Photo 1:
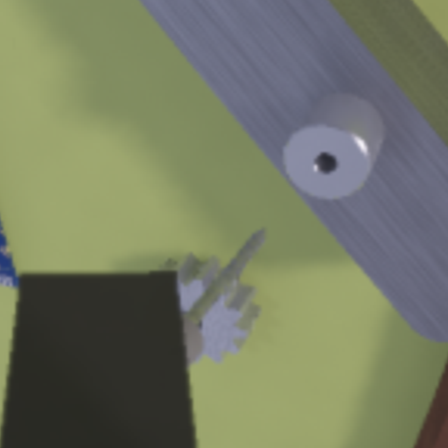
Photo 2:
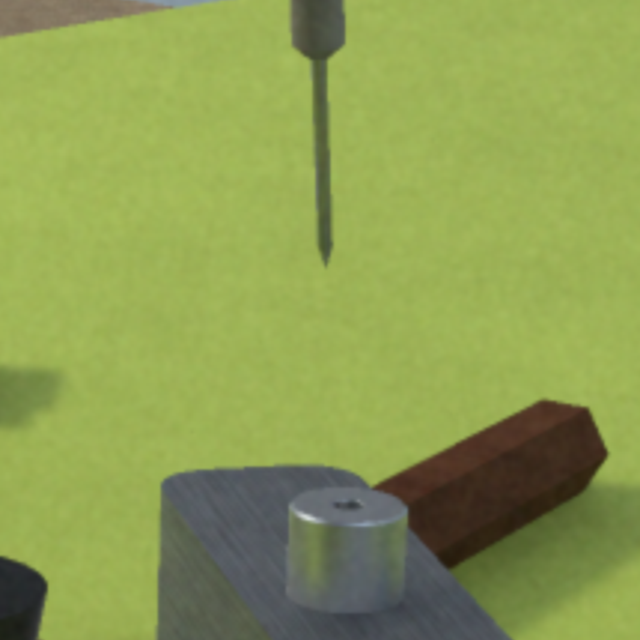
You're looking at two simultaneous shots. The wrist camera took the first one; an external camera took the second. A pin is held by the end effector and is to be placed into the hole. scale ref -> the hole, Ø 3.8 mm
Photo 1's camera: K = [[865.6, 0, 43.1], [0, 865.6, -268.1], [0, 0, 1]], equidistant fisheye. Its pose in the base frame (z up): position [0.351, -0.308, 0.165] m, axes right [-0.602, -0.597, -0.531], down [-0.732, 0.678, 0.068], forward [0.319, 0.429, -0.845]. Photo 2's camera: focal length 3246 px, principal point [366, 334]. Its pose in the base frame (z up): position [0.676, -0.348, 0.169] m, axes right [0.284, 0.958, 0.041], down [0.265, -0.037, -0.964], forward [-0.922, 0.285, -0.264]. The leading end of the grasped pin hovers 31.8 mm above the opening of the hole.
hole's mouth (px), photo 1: [325, 163]
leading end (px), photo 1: [265, 229]
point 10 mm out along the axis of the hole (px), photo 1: [308, 195]
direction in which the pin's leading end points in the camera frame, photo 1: [0.53, 0.09, 0.84]
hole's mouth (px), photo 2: [348, 504]
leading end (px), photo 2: [325, 267]
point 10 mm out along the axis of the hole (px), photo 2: [351, 426]
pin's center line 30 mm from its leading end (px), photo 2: [317, 24]
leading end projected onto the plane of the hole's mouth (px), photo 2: [315, 523]
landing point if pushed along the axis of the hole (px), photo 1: [330, 117]
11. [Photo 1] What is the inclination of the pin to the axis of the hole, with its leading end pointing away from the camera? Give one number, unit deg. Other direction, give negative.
8.4
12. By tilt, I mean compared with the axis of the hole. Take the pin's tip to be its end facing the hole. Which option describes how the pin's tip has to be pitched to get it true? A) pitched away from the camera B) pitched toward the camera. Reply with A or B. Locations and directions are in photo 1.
B
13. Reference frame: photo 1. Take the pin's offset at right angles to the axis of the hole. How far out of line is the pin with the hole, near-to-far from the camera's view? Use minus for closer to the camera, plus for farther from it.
-8.1 mm
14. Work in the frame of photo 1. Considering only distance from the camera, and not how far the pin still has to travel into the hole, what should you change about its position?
Move it farther from the camera
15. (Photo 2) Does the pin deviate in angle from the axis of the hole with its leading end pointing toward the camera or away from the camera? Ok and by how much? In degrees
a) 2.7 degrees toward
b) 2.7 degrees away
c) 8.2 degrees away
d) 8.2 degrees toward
c
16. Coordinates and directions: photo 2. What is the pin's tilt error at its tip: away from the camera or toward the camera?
The tip is off by 8.2° away from the camera.
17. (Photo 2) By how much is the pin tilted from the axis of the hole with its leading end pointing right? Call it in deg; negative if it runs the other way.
3.8
